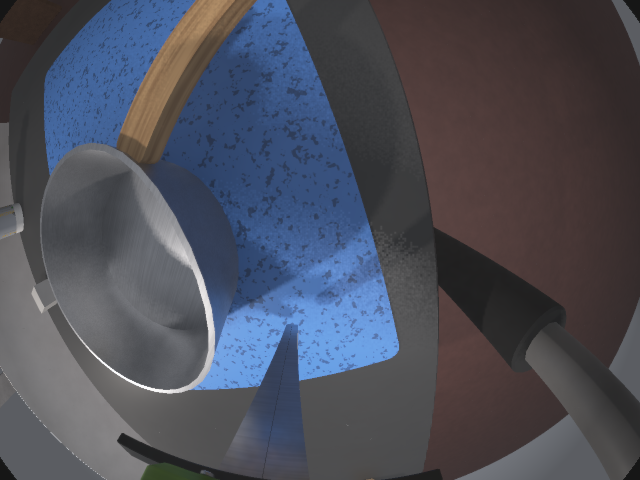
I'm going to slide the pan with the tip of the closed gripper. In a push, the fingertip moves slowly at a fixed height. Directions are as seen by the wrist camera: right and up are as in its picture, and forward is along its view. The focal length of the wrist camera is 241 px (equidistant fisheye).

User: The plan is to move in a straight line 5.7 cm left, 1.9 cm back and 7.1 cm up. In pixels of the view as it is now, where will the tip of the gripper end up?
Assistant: (200, 223)

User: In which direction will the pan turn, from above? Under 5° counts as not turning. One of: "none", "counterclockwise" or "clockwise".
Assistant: counterclockwise

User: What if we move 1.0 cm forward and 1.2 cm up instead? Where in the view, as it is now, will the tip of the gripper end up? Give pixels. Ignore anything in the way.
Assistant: (293, 307)

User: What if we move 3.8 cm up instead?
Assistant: (291, 274)

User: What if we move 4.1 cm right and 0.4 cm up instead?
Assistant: (351, 321)
